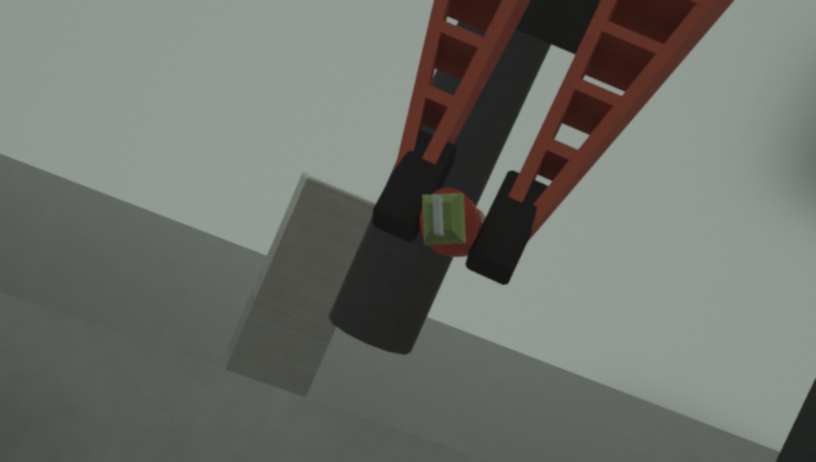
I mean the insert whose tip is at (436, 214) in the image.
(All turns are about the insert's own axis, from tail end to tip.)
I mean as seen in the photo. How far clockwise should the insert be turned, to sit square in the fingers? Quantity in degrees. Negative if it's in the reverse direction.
27
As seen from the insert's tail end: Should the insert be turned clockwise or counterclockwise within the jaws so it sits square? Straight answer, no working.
Counterclockwise
